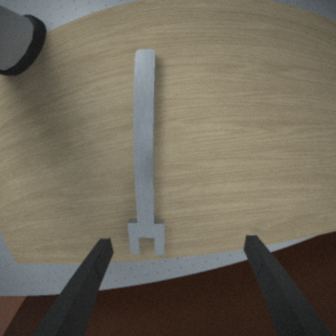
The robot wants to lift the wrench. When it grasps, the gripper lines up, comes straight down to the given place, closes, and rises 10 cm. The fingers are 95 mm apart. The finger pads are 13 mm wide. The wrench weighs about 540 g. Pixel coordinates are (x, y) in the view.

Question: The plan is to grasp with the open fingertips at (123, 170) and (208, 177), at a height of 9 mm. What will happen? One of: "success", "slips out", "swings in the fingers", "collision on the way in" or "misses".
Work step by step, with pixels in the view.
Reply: Way in: clear.
The fingers overlap it by 4 mm from their tips.
Width at the pads: 20 mm
Once gripped, the pads press on it head-on.
Weight: about 540 g
Center of mass: (144, 170), 2 mm horizontally from the middle of where it's gripped
The pads can hold that.
Answer: success
